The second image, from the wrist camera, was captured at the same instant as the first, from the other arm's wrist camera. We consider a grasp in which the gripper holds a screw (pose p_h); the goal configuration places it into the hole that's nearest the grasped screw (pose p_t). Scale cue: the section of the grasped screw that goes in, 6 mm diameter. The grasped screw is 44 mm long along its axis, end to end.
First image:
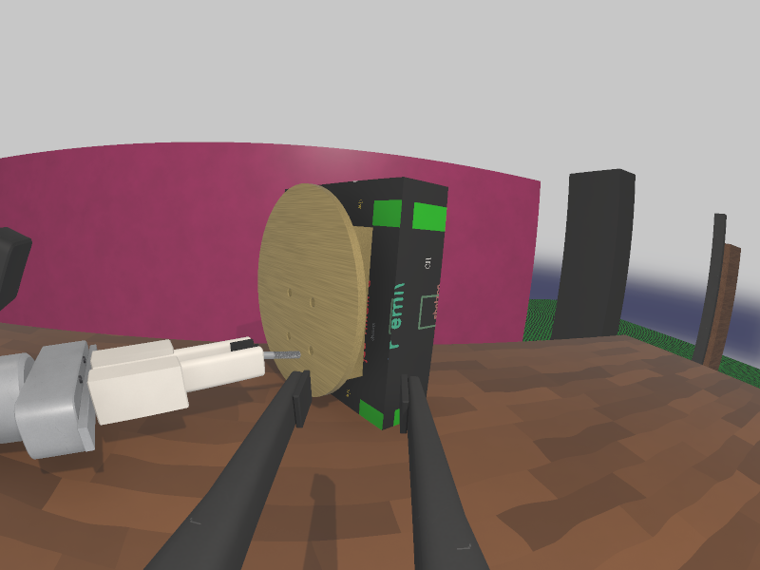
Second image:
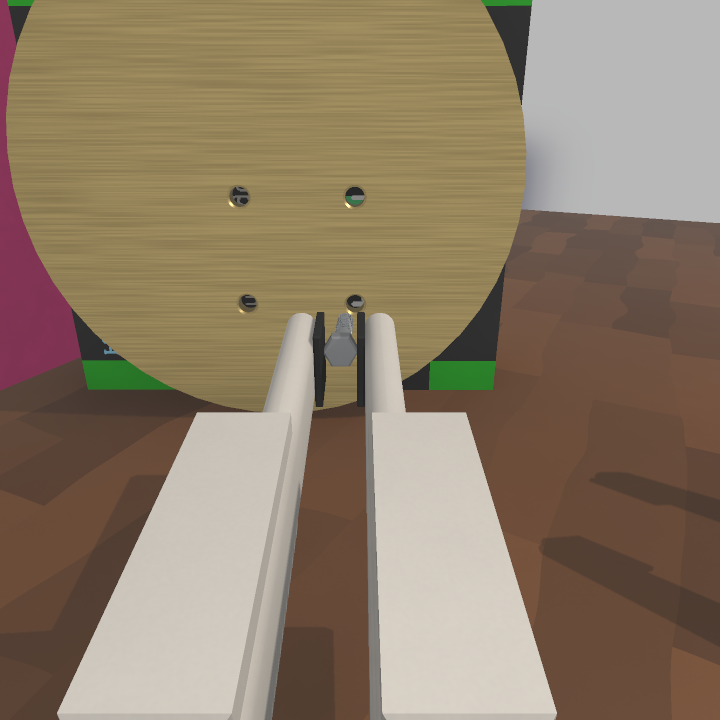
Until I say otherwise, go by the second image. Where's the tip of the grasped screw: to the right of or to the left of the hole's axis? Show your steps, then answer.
Tip at x=345, y=320, hole at x=355, y=304
Gap along the axis ≈ 8.7 mm
Pushed straight in, it lands at x=346, y=312
Its miss has a component of 8.6 px to the left
Scale that way ≈ 2.62 px/mm
Offset = 8.6 / 2.62 = 3.3 mm
So: Left
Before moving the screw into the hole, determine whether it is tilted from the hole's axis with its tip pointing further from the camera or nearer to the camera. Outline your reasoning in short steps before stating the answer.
If it were straight, the screw would be seen about 20° from end-on
It's seen about 12° from end-on
Its tail end leans 20 - 12 = 8° nearer to the camera, so its tip points further from the camera
So: Further
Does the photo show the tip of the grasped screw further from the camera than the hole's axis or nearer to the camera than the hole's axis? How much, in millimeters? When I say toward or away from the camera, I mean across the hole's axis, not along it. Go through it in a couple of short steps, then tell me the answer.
The second image: tip at x=345, y=320, hole at x=355, y=304
The first image: tip at x=299, y=354, hole at x=310, y=350
Let g be the gap along the axis, d the offset away from the second image's camera, and s the offset to the right in the second image
s ≈ -3.3 mm
In the second image it looks 6.0 mm out along the axis: 0.31 g + 0.95 d + 0.02 s = 6.0
In the first image it looks 9.8 mm out along the axis: 0.89 g + 0.21 d - 0.42 s = 9.8
Solving: g = 8.6 mm, d = 3.6 mm
So: Further, 3.6 mm
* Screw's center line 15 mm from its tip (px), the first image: x=282, y=355
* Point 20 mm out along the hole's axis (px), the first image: x=288, y=354
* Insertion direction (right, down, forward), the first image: [0.77, -0.04, 0.64]
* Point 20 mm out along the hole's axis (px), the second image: x=354, y=322
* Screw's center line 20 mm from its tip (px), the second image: x=343, y=332
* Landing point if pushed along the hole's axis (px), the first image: x=308, y=353
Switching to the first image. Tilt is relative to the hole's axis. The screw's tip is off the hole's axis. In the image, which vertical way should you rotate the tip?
Up
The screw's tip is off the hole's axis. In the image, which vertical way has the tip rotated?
Down
